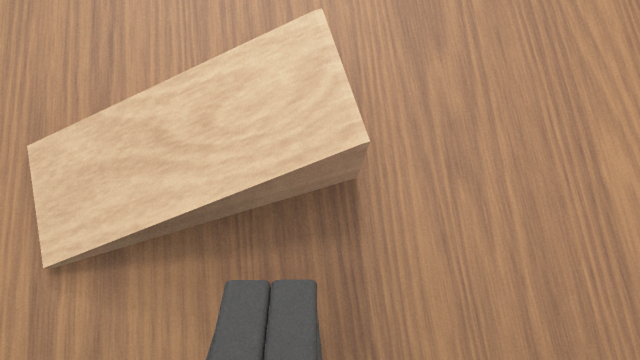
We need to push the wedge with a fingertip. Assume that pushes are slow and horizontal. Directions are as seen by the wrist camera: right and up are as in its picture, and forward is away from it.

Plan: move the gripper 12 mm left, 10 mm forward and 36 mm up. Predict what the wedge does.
It slides along with almost no turn.
